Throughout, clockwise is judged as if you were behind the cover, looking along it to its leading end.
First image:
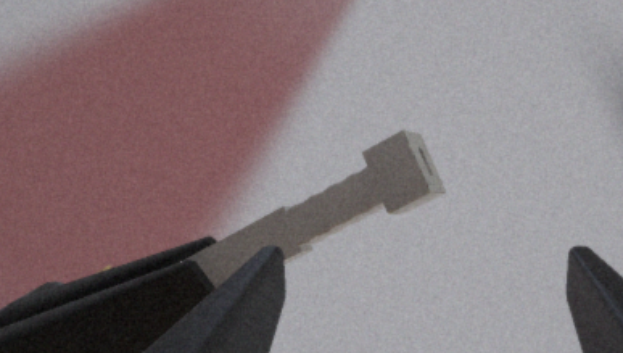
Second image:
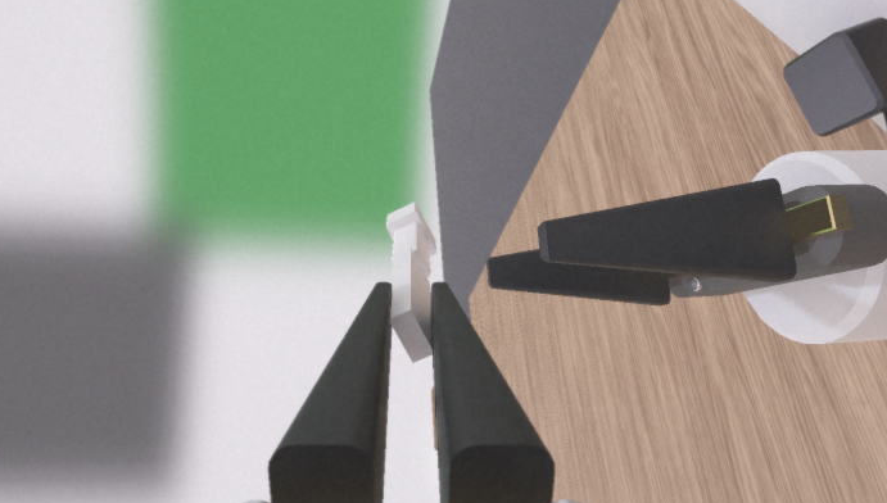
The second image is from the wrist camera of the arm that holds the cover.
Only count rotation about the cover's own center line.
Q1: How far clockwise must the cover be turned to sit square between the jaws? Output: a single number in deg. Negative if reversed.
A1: 26
